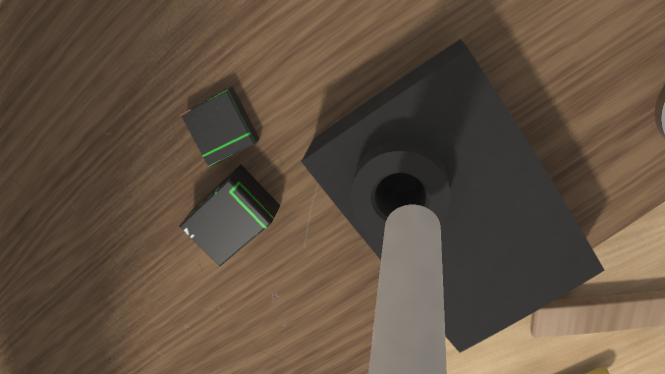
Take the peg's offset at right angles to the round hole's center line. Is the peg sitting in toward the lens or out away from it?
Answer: out

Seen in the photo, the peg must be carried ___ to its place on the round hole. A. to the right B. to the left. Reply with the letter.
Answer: B

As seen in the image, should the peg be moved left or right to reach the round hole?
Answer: Left

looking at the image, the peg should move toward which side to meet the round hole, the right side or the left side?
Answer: the left side

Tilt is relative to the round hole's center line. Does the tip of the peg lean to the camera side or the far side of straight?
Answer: It leans to the camera side, by 6°.

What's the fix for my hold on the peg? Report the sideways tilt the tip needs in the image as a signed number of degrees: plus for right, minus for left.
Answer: -2°
